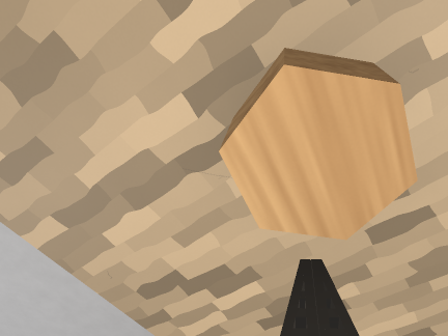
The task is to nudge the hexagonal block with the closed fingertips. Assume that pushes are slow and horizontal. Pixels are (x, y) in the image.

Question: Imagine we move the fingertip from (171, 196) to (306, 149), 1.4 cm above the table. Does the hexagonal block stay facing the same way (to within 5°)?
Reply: Yes.
